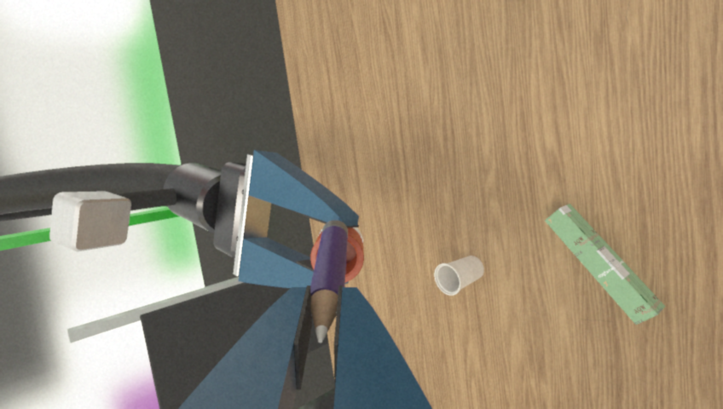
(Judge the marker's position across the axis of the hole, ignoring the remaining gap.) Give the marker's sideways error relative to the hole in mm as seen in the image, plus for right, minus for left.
-0.9 mm

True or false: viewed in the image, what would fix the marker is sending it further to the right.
True

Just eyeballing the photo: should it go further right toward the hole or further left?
It should go further right.

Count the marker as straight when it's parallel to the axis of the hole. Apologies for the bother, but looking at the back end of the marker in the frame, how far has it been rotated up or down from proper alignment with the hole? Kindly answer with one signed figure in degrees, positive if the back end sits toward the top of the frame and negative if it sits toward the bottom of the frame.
-12°

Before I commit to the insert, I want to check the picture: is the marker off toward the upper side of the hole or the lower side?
It's off toward the upper side in the picture.

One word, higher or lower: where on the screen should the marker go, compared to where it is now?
lower

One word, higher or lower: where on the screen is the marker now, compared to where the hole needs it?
higher
